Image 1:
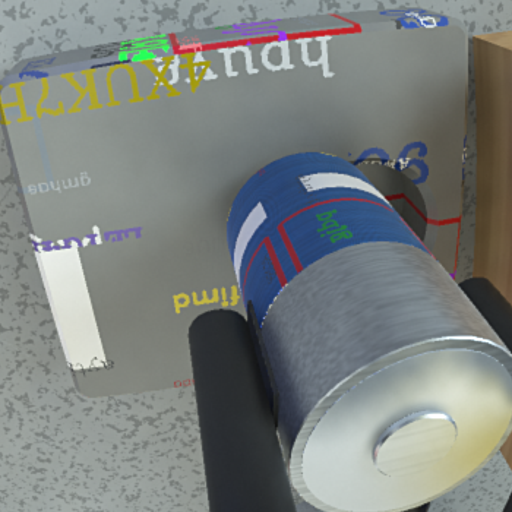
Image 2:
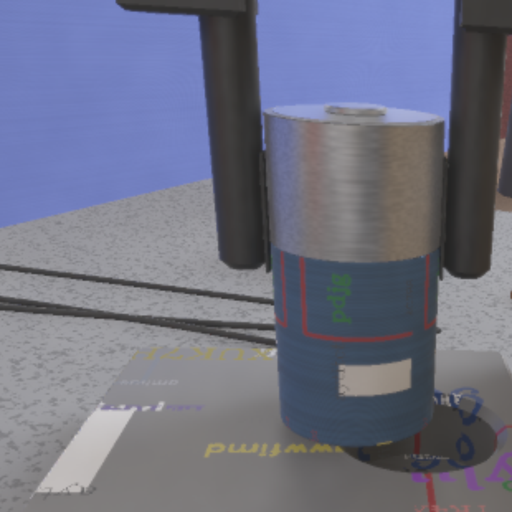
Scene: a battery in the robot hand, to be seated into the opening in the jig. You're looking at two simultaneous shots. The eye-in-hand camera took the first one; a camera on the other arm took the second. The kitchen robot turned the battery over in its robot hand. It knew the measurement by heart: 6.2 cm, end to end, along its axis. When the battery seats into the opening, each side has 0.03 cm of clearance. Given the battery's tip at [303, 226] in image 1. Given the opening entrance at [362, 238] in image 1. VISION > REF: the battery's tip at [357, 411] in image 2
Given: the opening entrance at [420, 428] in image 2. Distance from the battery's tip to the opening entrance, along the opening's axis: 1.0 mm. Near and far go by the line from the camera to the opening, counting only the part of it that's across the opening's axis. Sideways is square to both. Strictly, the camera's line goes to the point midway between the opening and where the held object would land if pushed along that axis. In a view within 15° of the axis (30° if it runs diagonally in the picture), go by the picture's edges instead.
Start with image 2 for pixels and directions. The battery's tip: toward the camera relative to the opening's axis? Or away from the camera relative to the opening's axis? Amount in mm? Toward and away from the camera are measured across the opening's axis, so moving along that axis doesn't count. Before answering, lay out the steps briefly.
Image 2: tip at [357, 411], opening at [420, 428]
Image 1: tip at [303, 226], opening at [362, 238]
Let g be the gap along the axis, d the offset away from image 2's camera, and s the offset to the right in image 2
s ≈ -13.5 mm
In image 2 it looks 3.2 mm out along the axis: 0.89 g + 0.46 d + 0.02 s = 3.2
In image 1 it looks -9.2 mm out along the axis: 0.57 g - 0.7 d + 0.44 s = -9.2
Solving: g = 1.0 mm, d = 5.5 mm
Answer: away, 5.5 mm

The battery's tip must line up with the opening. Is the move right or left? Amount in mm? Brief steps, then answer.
Tip at [357, 411], opening at [420, 428]
Gap along the axis ≈ 1.0 mm
Pushed straight in, it lands at [357, 415]
Its miss has a component of 62.7 px left
Scale that way ≈ 4.64 px/mm
Offset = 62.7 / 4.64 = 13.5 mm
Answer: right, 13.5 mm

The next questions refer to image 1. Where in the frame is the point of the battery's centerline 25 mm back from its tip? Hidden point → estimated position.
[338, 290]

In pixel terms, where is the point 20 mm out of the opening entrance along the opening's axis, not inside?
[395, 287]

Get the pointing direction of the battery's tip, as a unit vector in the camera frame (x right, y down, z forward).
[-0.04, -0.44, 0.90]

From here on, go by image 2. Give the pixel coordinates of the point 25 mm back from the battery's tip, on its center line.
[357, 301]

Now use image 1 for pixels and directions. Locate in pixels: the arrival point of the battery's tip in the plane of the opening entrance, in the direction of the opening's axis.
[302, 223]
